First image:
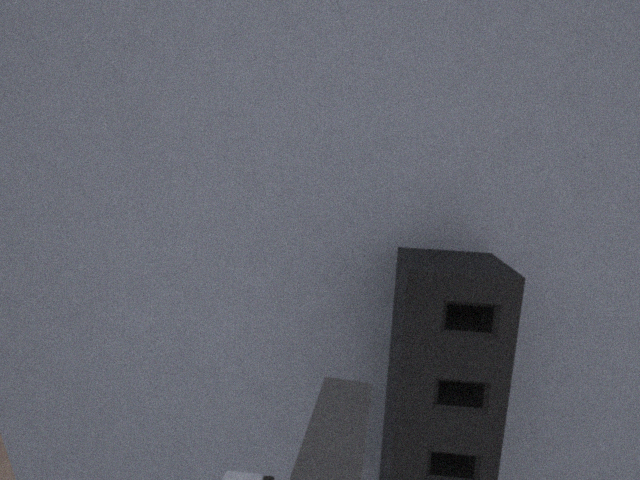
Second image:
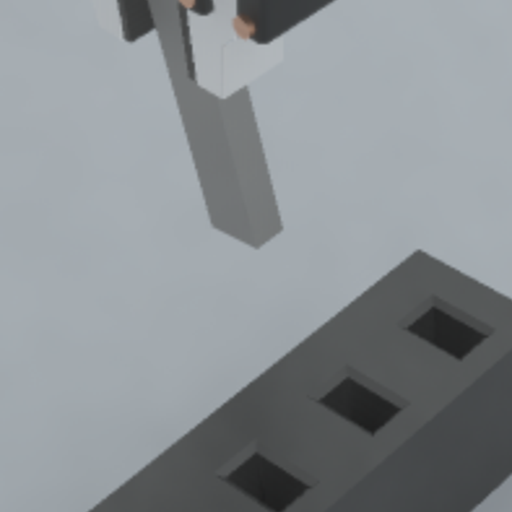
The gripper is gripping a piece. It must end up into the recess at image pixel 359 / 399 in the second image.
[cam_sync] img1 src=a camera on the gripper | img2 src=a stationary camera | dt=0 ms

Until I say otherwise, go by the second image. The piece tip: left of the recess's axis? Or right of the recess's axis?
left
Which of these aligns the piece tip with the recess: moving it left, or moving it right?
right
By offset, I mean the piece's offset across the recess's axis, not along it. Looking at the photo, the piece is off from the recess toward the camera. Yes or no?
No
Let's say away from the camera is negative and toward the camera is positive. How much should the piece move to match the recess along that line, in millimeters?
+36.8 mm
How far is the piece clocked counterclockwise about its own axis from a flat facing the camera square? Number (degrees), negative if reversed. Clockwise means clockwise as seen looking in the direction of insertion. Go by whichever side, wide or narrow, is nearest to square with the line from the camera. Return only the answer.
34
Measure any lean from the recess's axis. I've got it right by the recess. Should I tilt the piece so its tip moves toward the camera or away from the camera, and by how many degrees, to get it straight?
Tip away from the camera, 3°
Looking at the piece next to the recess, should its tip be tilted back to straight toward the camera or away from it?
Its tip should be tilted back away from the camera.
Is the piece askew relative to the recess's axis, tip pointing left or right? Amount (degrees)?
right, 4°
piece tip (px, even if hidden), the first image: (348, 391)
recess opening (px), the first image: (461, 396)
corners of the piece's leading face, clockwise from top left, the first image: (327, 377), (370, 384), (368, 404), (325, 397)
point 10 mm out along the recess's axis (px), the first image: (468, 412)
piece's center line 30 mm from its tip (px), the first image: (333, 453)
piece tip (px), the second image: (248, 230)
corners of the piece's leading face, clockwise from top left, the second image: (216, 228), (238, 212), (280, 232), (257, 249)
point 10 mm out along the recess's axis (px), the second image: (354, 366)
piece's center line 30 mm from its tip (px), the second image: (218, 117)
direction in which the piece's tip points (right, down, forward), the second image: [0.14, 0.72, 0.68]
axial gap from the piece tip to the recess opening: 20.4 mm
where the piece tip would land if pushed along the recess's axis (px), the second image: (260, 298)
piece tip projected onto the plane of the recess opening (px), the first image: (349, 361)
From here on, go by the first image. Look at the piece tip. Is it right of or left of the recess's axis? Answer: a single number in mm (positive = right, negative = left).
-35.9
